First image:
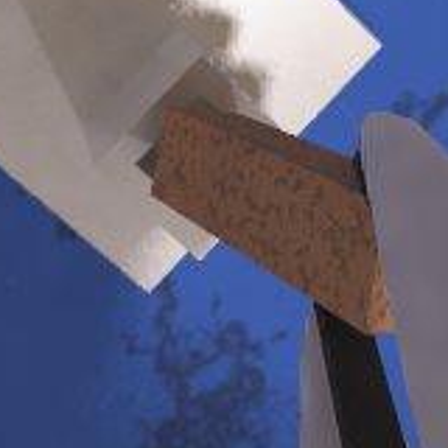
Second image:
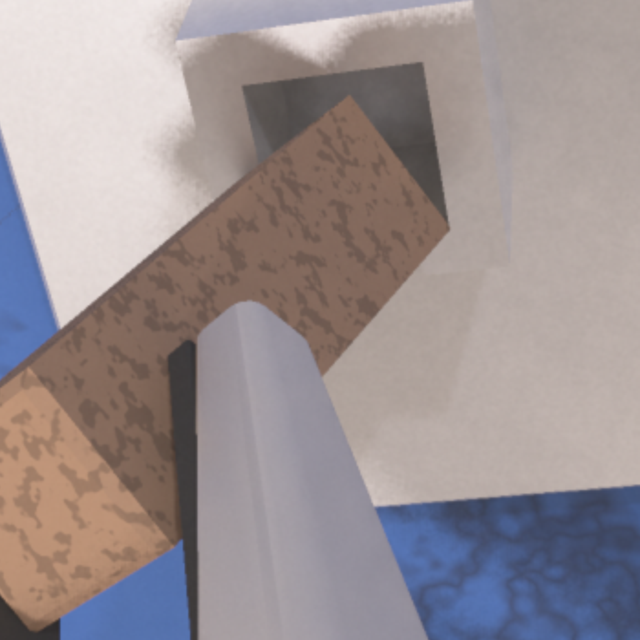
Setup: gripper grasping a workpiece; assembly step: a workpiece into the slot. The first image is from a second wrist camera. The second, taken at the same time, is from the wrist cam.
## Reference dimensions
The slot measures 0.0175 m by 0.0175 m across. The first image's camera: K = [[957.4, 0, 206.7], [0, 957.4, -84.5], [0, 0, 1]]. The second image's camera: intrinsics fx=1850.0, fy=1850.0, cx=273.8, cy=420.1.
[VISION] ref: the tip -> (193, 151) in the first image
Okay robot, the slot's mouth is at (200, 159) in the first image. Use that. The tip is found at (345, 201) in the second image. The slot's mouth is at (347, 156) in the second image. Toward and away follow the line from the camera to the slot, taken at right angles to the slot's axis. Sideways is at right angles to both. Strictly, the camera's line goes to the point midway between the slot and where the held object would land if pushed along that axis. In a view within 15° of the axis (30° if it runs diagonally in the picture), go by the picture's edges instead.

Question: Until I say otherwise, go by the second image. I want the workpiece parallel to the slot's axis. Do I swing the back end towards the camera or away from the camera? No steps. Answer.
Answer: Away
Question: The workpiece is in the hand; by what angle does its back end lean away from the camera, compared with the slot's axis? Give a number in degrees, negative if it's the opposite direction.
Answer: -3
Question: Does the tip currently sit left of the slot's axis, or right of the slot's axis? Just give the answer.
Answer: Right
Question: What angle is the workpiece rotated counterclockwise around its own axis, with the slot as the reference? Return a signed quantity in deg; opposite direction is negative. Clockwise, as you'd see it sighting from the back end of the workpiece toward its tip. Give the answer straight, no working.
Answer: 32
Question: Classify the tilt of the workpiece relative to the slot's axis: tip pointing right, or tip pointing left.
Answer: Right
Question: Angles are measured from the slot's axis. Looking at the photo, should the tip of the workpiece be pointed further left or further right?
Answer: It should be pointed further left.
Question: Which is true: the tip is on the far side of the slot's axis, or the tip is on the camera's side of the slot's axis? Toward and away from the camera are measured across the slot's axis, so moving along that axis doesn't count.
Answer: Far side
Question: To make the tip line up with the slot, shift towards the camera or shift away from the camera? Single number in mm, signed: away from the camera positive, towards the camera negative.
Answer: -3.3
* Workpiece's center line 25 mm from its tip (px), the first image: (268, 190)
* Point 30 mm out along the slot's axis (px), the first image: (241, 229)
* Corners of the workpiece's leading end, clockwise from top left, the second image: (252, 181), (352, 105), (441, 222), (338, 292)
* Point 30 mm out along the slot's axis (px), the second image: (315, 318)
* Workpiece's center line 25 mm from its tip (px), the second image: (240, 303)
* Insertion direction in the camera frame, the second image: [0.12, -0.57, 0.81]
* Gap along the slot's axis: 2.9 mm
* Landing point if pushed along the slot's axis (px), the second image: (347, 187)
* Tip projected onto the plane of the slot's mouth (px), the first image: (190, 146)
